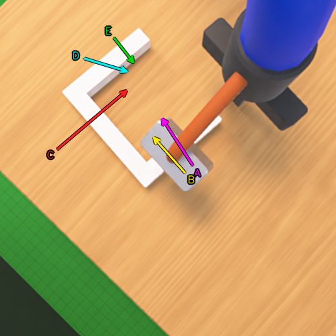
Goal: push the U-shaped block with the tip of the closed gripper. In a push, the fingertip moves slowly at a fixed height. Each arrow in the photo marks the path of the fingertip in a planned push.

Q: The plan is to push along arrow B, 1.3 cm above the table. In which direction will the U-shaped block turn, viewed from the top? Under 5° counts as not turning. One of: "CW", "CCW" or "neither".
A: neither
